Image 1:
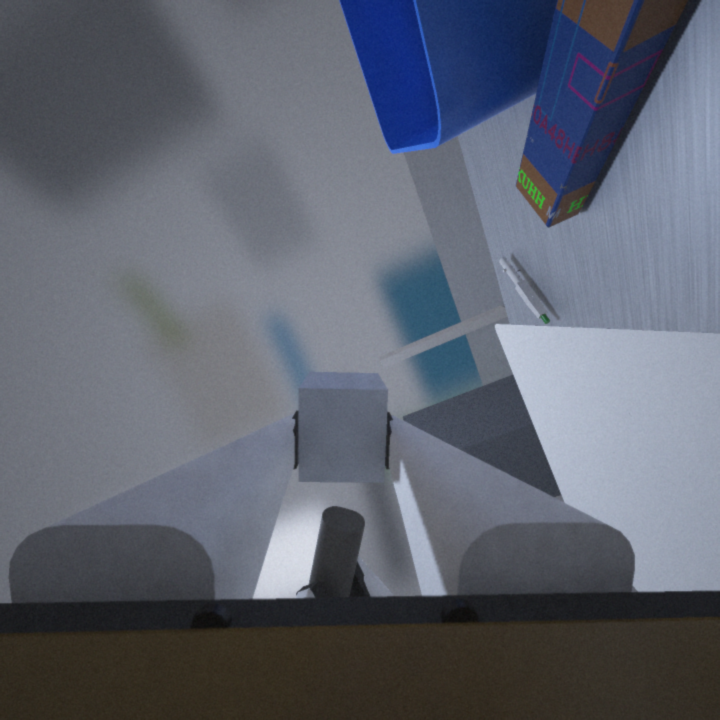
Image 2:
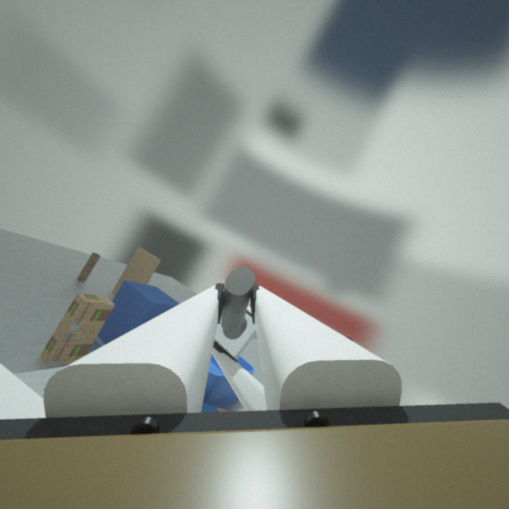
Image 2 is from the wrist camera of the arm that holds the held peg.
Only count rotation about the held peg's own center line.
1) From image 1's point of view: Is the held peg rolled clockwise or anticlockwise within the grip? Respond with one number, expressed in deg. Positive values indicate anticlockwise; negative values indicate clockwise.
27.4

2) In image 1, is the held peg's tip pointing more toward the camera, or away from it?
toward
